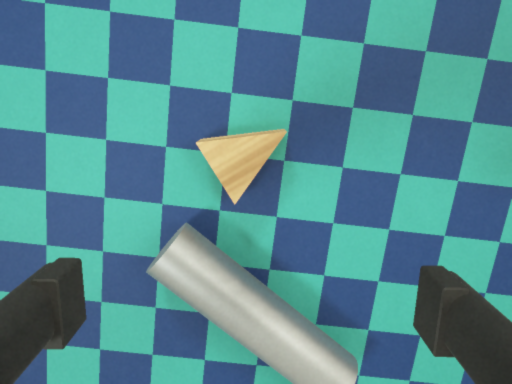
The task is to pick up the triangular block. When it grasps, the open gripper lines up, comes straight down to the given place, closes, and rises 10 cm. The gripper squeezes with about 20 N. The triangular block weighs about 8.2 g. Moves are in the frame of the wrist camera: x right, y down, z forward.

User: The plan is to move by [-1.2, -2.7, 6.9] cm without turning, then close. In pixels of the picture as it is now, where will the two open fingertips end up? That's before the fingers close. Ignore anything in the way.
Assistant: [119, 202] and [335, 206]

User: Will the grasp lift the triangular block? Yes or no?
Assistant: No
